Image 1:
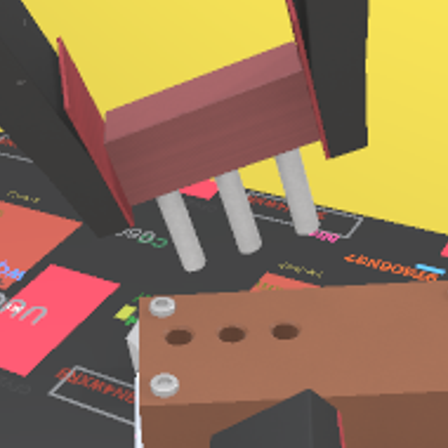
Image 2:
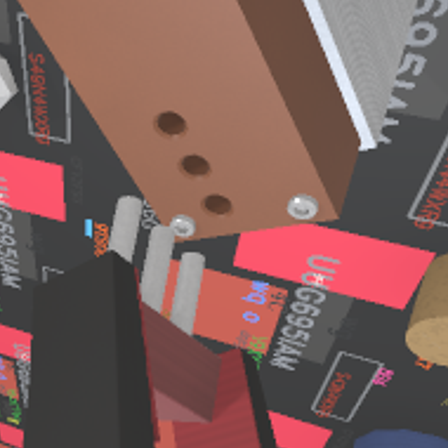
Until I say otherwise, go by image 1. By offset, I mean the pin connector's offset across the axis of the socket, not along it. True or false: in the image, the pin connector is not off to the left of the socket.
True
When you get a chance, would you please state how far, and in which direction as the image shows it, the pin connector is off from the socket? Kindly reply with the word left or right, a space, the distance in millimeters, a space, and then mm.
right 4 mm
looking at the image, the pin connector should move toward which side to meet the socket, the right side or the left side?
the left side
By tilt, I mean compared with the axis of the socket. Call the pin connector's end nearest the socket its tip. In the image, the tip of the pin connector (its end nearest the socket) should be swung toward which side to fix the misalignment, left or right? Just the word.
left
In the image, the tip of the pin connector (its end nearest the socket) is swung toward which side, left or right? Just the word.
right
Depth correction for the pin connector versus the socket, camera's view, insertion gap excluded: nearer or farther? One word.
farther
